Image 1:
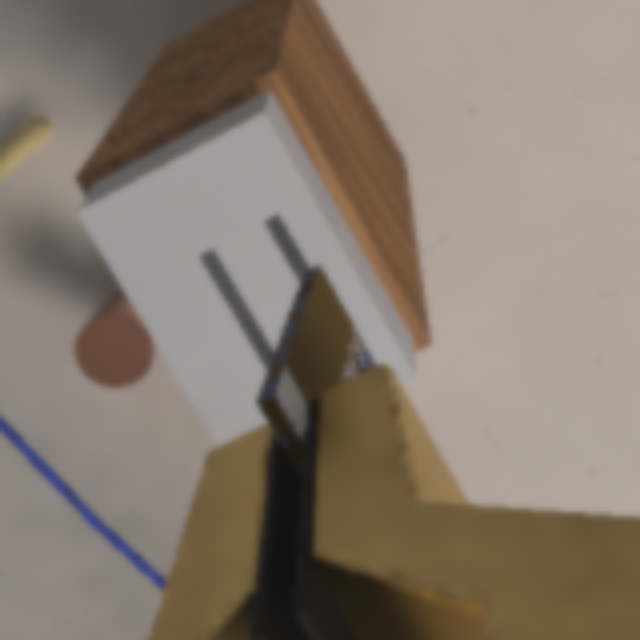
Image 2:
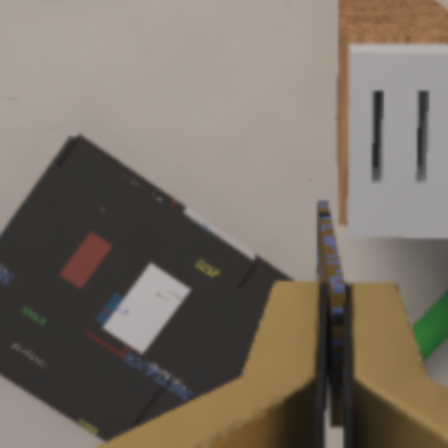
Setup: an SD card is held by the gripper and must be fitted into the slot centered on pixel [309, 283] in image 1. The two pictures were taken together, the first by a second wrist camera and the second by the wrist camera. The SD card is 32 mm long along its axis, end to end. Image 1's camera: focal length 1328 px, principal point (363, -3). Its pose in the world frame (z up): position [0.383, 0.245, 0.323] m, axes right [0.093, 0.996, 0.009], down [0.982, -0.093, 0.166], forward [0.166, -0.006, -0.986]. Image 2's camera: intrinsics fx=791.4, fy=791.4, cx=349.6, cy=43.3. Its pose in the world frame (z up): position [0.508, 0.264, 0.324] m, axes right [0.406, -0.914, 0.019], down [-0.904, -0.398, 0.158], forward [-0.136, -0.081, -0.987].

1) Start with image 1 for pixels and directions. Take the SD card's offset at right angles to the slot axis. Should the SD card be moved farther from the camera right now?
Yes
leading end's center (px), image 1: (363, 357)
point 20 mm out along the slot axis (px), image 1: (304, 336)
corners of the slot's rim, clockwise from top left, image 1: (263, 221), (278, 213), (354, 344), (339, 351)
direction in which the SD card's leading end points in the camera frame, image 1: [0.09, -0.16, 0.98]
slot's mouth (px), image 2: (377, 136)
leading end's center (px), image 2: (321, 259)
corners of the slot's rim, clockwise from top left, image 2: (373, 90), (383, 90), (381, 182), (371, 182)
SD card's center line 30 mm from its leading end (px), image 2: (336, 351)
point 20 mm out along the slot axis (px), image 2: (382, 160)
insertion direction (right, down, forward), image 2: [-0.02, -0.16, 0.99]
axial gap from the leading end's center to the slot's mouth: 57 mm
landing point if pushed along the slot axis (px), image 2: (325, 166)
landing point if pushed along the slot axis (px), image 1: (360, 199)
